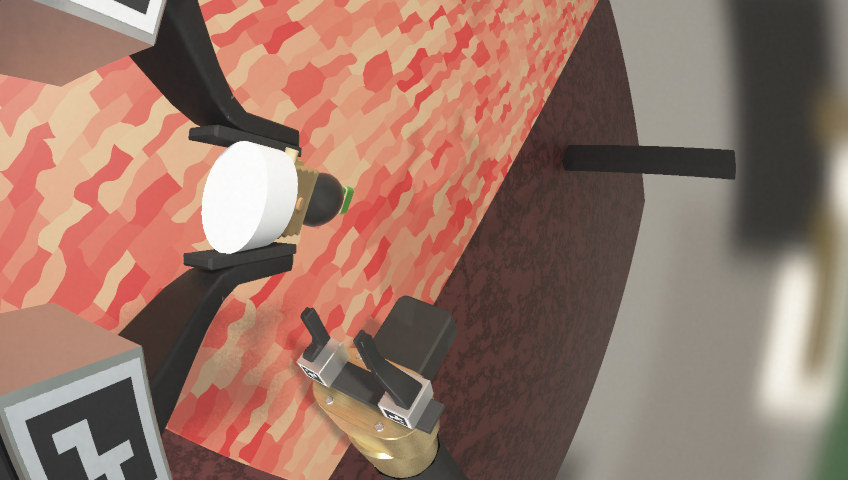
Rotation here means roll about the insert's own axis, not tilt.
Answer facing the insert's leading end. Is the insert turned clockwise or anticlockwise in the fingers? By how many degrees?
Anticlockwise, 17 degrees

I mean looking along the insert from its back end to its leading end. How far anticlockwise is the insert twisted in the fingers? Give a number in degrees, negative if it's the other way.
-17

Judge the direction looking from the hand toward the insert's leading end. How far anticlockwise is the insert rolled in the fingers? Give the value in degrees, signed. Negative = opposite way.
-17

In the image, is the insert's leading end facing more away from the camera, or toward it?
Away

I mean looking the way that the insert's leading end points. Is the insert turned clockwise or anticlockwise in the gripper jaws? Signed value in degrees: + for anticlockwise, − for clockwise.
-17
